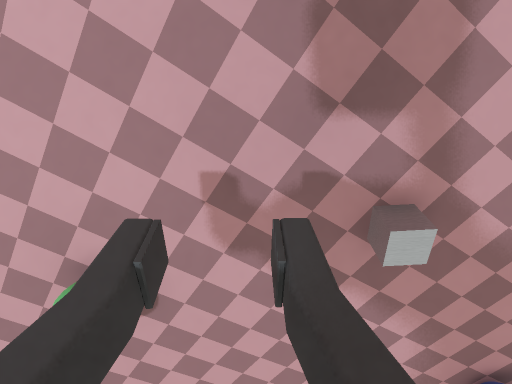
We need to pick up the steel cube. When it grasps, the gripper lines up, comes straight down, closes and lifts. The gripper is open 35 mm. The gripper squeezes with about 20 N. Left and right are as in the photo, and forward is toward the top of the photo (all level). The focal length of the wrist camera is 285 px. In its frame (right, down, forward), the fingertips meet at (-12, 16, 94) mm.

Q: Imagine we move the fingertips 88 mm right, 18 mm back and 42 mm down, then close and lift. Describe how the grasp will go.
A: It's held firmly, and lifts cleanly.

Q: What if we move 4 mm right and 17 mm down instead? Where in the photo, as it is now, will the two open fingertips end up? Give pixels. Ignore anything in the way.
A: (186, 212) and (278, 211)

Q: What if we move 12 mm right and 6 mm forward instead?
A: (200, 224) and (309, 224)

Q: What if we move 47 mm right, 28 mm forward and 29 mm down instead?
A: (298, 129) and (391, 129)
